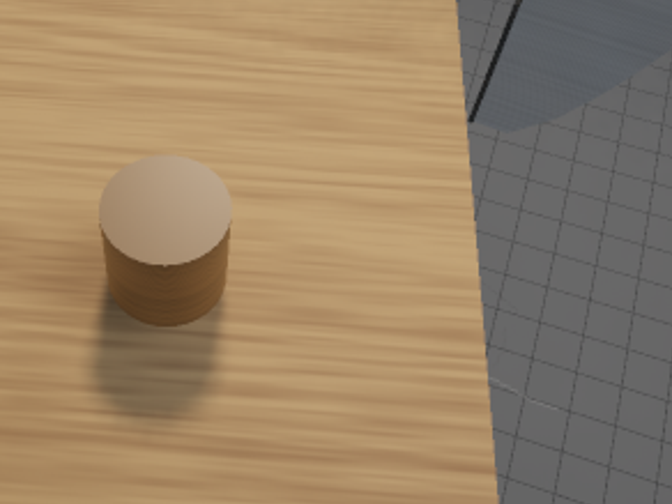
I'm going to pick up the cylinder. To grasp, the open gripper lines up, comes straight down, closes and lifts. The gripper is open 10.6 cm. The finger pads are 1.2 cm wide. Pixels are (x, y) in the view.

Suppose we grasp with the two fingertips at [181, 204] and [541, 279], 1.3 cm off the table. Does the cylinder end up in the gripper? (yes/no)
no
